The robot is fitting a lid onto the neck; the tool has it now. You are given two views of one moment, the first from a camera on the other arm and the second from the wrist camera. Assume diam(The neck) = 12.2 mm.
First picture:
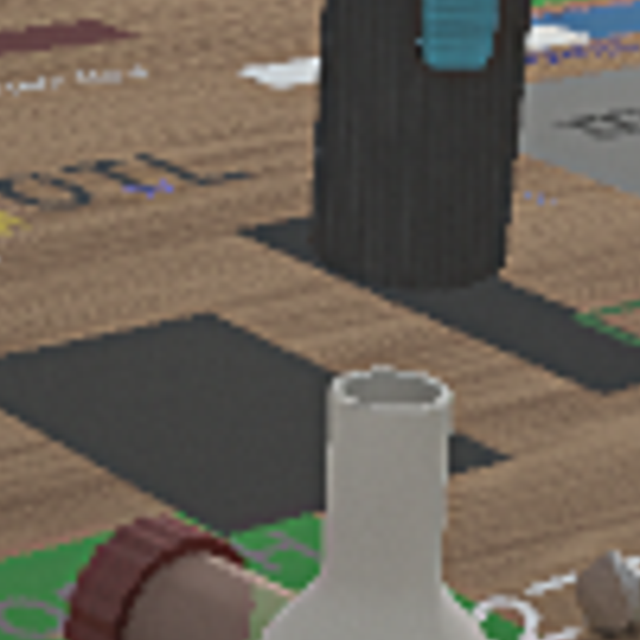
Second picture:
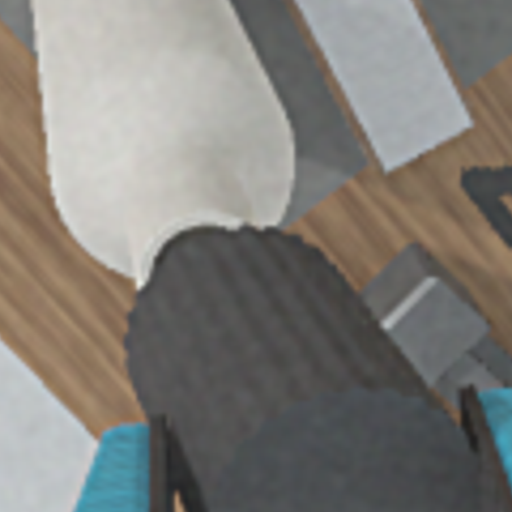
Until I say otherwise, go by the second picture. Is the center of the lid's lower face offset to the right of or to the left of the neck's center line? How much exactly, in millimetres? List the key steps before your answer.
Leading end at (240, 336), neck at (205, 277)
Gap along the axis ≈ 14.7 mm
Pushed straight on, it lands at (219, 269)
Its miss has a component of 15.0 px to the right
Scale that way ≈ 11.37 px/mm
Offset = 15.0 / 11.37 = 1.3 mm
Final answer: 1.3 mm right
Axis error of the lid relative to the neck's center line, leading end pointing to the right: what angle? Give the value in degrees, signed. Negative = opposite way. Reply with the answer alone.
-6
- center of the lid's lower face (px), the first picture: (407, 249)
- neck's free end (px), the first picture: (391, 389)
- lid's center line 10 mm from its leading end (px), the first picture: (415, 150)
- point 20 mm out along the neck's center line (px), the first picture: (402, 192)
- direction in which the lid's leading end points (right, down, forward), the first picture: [-0.07, 0.81, 0.58]
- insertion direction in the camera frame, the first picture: [-0.06, 0.87, 0.49]
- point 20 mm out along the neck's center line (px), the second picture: (233, 373)
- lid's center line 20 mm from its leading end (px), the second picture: (302, 444)
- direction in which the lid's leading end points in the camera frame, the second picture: [-0.21, -0.39, 0.89]
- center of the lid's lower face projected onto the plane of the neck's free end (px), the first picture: (399, 394)
